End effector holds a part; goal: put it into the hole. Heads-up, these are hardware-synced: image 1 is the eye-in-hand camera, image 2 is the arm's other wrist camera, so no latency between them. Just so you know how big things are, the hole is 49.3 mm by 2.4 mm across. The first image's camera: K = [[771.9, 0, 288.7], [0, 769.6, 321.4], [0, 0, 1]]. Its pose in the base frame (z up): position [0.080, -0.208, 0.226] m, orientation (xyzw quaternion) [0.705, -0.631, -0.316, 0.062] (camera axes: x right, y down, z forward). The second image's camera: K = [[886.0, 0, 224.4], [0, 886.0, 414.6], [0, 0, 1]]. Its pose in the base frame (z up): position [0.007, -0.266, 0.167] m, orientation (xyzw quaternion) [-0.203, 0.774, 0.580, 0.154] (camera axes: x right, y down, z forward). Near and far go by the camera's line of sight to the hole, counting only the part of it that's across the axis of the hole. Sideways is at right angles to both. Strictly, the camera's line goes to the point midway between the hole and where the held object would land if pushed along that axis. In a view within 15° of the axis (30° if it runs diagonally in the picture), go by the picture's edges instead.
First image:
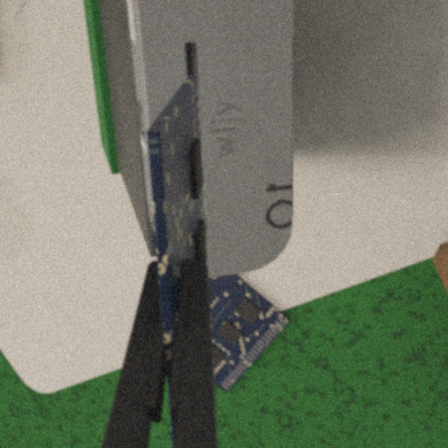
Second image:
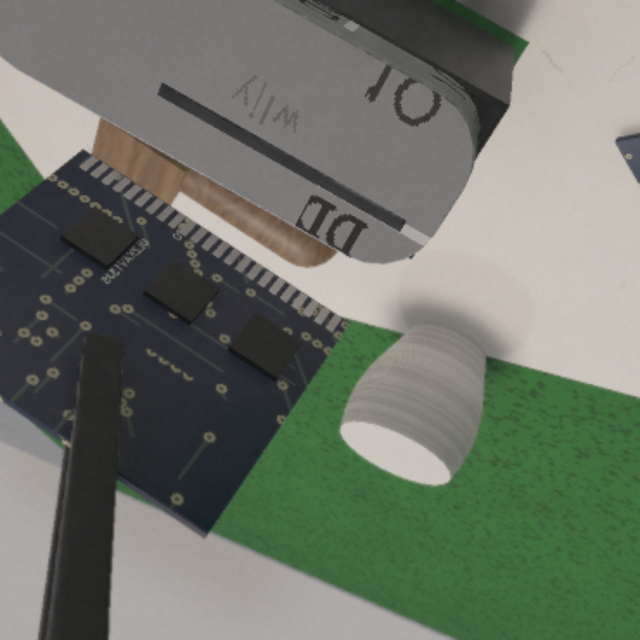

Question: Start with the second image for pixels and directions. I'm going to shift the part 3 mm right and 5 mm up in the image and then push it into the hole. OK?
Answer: No. Swing the part's rear end 12 degrees right and 13 degrees up in the image, pivoting on its leading end. Then make that move, and guide it straight in.
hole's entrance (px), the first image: (197, 158)
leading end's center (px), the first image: (200, 210)
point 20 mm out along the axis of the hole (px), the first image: (218, 191)
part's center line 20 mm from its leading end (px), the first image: (188, 248)
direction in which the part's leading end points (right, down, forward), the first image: [0.00, -0.44, 0.90]
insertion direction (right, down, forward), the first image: [-0.30, -0.50, 0.81]
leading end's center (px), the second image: (214, 237)
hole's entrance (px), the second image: (281, 157)
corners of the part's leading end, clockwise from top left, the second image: (86, 149), (347, 320), (343, 326), (84, 157)
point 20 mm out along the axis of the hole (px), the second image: (252, 189)
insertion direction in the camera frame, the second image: [0.28, -0.49, 0.82]
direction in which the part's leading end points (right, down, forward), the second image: [0.47, -0.64, 0.61]
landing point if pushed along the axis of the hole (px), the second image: (263, 182)
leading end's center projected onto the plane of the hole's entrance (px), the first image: (172, 157)
